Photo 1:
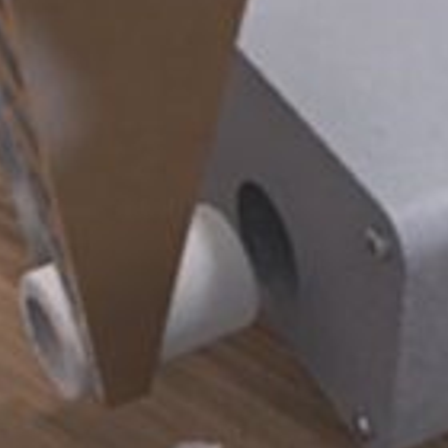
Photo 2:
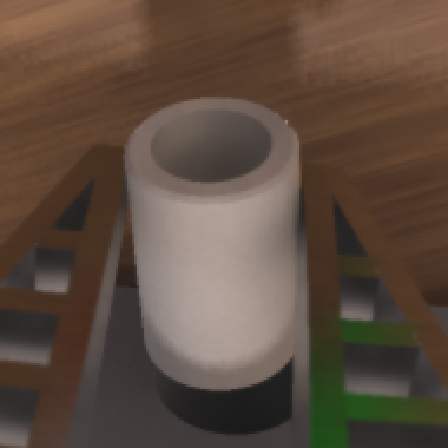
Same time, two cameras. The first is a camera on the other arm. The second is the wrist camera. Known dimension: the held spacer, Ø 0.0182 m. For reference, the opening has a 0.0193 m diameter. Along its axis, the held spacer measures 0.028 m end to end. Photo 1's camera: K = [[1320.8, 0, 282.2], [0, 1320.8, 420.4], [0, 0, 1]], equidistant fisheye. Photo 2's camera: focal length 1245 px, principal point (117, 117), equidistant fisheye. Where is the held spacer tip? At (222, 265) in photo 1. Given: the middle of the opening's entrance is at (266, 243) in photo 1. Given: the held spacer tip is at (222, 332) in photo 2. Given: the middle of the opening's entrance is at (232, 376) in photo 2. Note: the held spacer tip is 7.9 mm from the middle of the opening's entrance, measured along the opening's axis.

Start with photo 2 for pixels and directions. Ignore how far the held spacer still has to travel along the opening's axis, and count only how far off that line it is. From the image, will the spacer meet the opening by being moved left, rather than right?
No

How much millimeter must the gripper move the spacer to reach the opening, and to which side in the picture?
1.7 mm to the right

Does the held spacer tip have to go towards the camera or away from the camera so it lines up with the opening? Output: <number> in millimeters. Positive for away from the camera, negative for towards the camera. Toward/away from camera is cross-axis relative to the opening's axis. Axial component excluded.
0.7

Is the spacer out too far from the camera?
No

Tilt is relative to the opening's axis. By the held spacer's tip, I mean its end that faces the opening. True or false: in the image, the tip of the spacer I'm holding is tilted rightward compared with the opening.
True

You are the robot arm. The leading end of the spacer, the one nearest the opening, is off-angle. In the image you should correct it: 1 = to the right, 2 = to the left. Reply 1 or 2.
2
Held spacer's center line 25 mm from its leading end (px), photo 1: (64, 331)
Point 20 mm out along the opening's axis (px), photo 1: (139, 290)
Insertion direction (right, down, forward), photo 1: [0.88, -0.36, 0.30]
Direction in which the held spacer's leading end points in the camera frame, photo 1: [0.84, -0.40, 0.37]
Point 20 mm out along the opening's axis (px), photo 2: (242, 251)
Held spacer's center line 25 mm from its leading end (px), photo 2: (212, 164)
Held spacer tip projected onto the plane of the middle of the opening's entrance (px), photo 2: (218, 379)
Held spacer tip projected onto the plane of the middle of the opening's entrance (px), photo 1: (272, 247)
